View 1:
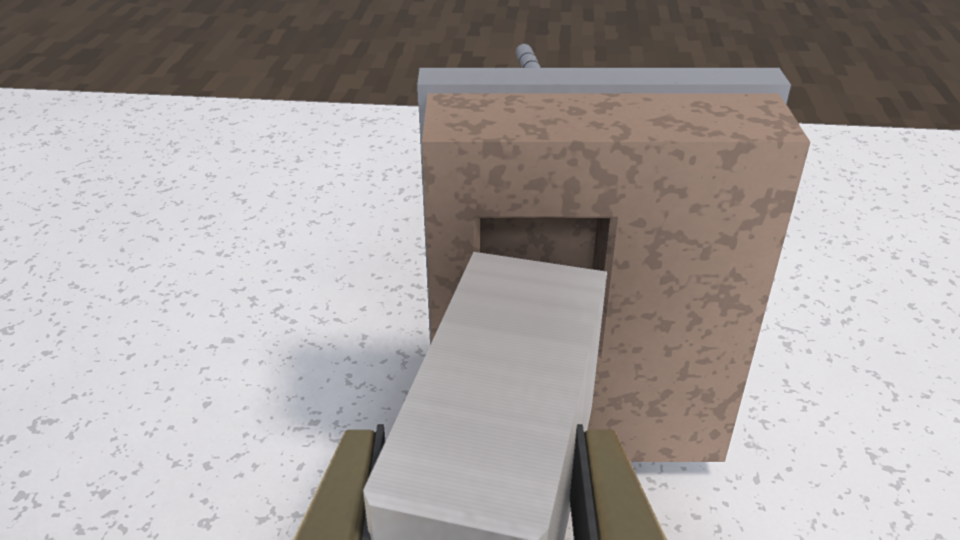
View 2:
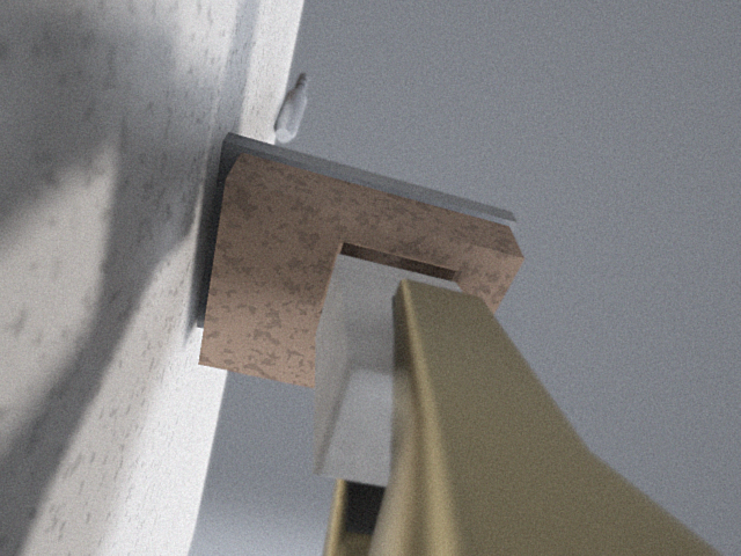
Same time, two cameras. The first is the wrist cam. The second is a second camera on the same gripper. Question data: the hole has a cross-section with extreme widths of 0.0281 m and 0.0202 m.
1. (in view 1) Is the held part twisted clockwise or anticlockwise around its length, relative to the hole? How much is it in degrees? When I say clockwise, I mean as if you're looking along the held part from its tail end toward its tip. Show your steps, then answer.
Across its tip, its midline runs from x=481, y=320 to x=593, y=339
Matched to the hole, that would run from x=481, y=320 to x=593, y=339
So it's rolled about 0°
Answer: 0 degrees
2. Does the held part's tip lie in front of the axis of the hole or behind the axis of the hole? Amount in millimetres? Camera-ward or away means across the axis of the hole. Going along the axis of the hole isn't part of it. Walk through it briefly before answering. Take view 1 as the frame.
View 1: tip at x=536, y=330, hole at x=541, y=292
View 2: tip at x=384, y=306, hole at x=387, y=292
Let g be the gap along the axis, d the offset away from view 1's camera, and s the offset to the right in view 1
s ≈ -1.3 mm
In view 1 it looks 5.8 mm out along the axis: 0.63 g + 0.78 d + 0.01 s = 5.8
In view 2 it looks -0.9 mm across the axis (right is positive): -0.97 d - 0.24 s = -0.9
Solving: g = 7.7 mm, d = 1.2 mm
Answer: 1.2 mm behind
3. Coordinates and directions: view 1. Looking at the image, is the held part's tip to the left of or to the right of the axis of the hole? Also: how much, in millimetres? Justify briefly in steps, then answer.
Tip at x=536, y=330, hole at x=541, y=292
Gap along the axis ≈ 7.7 mm
Pushed straight in, it lands at x=534, y=299
Its miss has a component of 7.9 px to the left
Scale that way ≈ 6.08 px/mm
Offset = 7.9 / 6.08 = 1.3 mm
Answer: 1.3 mm left
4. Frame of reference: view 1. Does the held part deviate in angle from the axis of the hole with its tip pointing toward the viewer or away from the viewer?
Away
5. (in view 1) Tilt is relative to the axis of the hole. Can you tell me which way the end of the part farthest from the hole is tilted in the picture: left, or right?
Left
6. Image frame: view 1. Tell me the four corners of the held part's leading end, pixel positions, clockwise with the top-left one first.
x=481, y=254, x=600, y=272, x=587, y=399, x=480, y=379
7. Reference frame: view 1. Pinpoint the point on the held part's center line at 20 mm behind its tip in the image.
x=508, y=419
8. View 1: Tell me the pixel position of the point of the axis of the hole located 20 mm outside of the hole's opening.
x=549, y=378
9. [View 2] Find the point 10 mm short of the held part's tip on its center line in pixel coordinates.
x=390, y=325
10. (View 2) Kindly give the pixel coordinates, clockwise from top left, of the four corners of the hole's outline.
x=343, y=244, x=456, y=273, x=427, y=335, x=322, y=310
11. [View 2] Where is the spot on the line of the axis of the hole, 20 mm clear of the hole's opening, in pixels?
x=390, y=347
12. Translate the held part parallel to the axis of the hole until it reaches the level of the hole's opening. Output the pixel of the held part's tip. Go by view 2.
x=384, y=287
